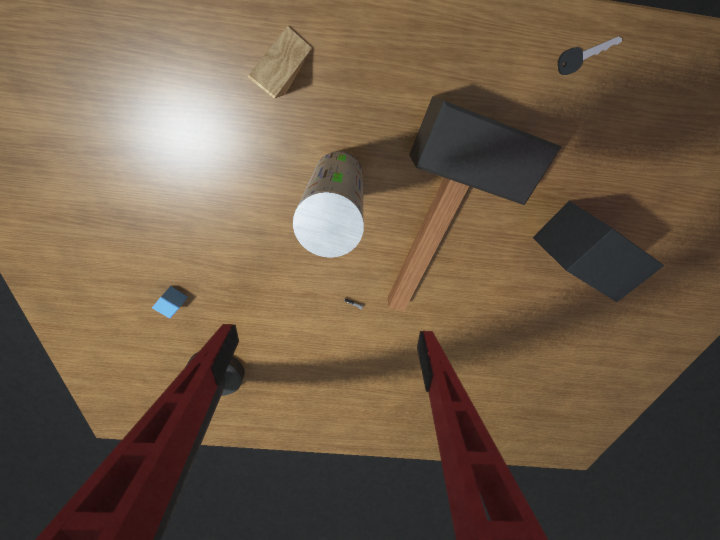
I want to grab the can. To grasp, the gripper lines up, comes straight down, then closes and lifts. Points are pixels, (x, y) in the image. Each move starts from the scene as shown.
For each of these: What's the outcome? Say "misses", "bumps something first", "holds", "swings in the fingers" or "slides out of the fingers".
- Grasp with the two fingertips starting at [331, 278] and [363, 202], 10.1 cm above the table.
bumps something first
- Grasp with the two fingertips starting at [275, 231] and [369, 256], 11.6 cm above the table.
slides out of the fingers
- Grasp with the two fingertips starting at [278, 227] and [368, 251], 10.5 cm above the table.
slides out of the fingers
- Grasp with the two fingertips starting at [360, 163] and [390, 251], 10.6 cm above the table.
misses
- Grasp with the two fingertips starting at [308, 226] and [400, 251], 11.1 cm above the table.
bumps something first
